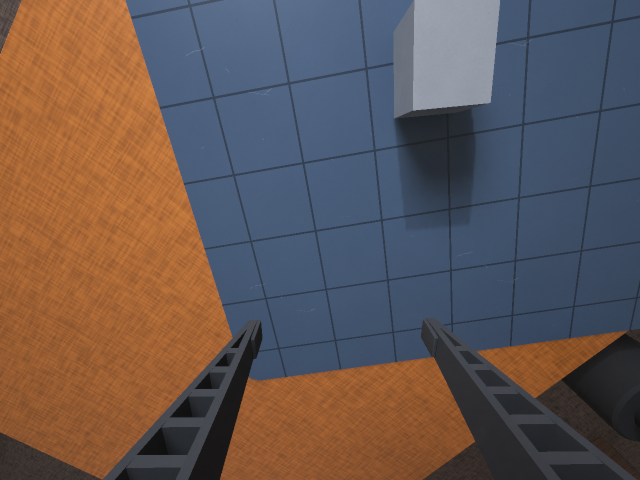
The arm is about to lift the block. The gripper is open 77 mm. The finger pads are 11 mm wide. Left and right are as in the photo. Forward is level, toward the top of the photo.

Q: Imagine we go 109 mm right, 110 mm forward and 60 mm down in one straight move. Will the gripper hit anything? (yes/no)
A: no
